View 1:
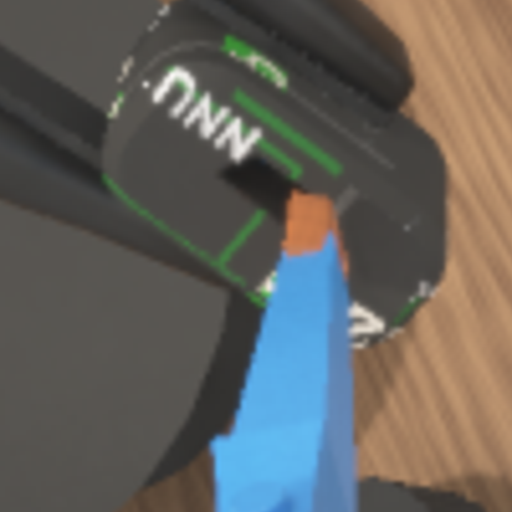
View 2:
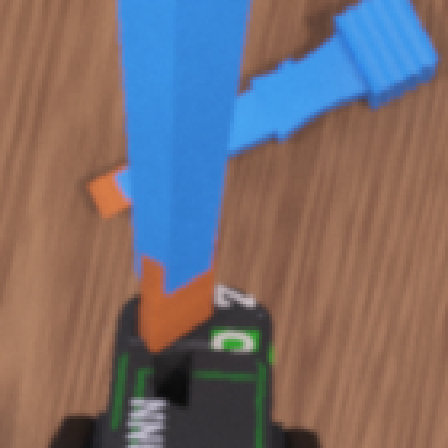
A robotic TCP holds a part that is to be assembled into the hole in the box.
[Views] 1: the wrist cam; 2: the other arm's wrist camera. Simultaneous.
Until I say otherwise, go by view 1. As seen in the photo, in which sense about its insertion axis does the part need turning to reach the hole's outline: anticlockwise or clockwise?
anticlockwise
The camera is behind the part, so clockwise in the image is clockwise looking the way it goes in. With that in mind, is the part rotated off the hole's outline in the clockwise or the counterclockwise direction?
It's rotated off in the clockwise direction.
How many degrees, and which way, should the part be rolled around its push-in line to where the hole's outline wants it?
39° counterclockwise.
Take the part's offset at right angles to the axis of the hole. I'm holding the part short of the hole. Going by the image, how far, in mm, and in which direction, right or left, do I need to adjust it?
4.1 mm, left
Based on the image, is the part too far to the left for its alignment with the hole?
No
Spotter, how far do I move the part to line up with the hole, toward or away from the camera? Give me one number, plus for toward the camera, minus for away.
+2.1 mm
